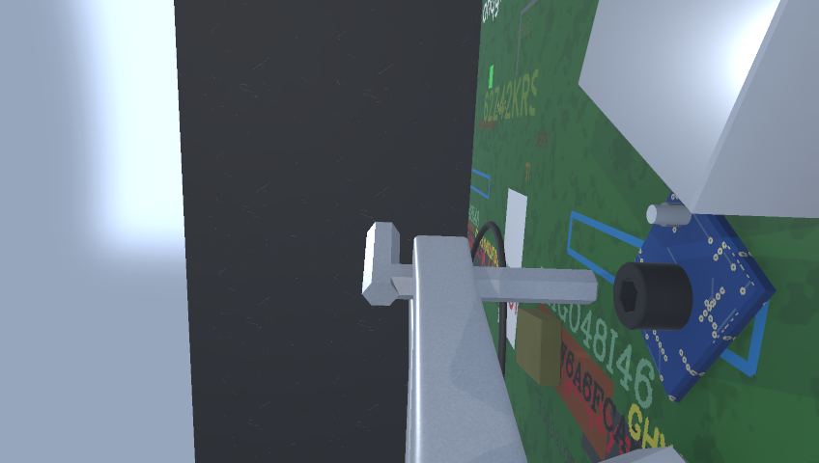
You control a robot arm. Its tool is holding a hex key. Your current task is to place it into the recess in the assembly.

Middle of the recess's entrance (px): (627, 295)
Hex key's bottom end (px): (592, 287)
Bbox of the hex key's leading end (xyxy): [586, 272, 598, 301]
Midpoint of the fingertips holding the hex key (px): (436, 275)
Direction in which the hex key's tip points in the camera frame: [1.00, 0.03, 0.04]
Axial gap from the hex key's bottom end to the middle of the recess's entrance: 0.0105 m
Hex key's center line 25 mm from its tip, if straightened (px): (494, 284)
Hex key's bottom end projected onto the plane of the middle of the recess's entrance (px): (632, 288)
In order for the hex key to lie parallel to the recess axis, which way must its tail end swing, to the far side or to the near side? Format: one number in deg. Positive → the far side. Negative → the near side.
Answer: 0
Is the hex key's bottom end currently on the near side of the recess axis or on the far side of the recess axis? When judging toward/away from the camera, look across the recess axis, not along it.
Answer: Near side
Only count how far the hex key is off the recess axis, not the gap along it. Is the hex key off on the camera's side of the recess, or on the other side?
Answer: the camera's side
